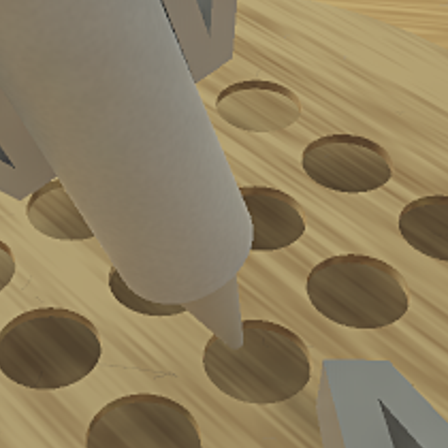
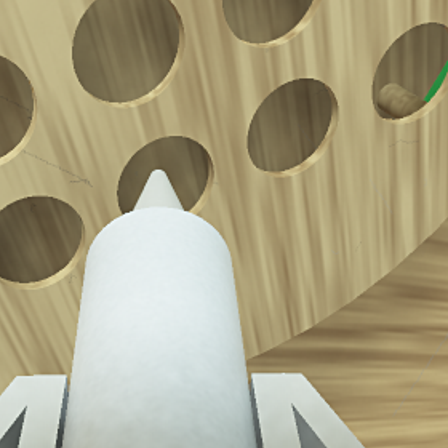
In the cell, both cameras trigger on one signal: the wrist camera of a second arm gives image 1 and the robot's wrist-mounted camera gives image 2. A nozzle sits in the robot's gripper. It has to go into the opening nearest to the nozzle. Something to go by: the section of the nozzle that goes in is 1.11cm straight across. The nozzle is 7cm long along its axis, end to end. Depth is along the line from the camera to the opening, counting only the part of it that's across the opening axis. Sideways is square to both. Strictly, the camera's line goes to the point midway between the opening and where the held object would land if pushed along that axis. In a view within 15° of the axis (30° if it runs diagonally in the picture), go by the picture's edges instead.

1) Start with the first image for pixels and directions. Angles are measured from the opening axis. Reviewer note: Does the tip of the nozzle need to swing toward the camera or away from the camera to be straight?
The tip needs to swing 12° toward the camera.
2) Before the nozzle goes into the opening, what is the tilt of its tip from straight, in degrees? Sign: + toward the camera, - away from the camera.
-12°
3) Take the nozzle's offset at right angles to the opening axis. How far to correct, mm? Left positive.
-3.2 mm
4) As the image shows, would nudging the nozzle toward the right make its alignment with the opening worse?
No
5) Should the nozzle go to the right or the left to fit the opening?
It should go to the right.
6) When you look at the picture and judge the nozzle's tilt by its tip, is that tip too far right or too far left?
The tip is too far right.
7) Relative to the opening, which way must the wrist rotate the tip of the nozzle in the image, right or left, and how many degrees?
Left, 18 degrees
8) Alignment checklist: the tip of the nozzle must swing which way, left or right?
left
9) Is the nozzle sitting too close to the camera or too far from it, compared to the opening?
Too far
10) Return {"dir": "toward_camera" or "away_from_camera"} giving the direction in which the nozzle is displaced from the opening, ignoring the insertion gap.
{"dir": "away_from_camera"}
